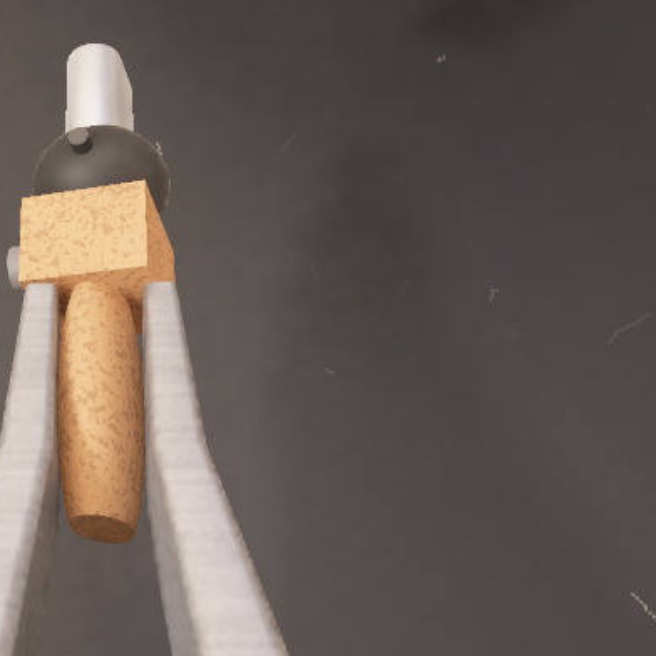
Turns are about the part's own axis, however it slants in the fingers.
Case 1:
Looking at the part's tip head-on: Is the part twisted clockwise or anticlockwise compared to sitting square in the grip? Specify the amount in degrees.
clockwise, 14.3°
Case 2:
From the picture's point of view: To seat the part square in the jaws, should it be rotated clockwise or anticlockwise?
clockwise
